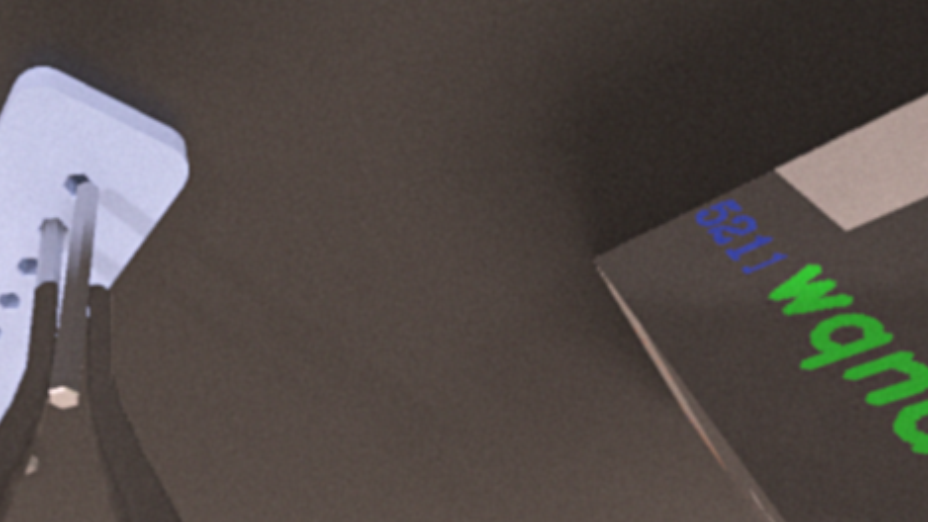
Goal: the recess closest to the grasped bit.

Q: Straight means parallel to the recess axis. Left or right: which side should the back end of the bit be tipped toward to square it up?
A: Right
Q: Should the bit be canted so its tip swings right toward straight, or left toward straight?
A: Left
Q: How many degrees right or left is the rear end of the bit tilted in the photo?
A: 3° left.
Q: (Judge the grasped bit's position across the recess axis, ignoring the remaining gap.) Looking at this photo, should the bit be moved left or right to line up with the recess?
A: It should be moved left.
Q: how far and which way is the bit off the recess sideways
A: 1.8 mm right
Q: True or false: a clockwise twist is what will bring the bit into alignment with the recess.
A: True
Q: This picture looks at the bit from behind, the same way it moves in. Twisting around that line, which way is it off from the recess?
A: Counterclockwise.
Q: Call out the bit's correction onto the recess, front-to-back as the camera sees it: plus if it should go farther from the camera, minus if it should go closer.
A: +1.0 mm
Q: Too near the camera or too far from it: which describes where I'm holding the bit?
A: Too near the camera.
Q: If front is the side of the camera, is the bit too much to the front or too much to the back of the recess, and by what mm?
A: Too much to the front, 1.0 mm.
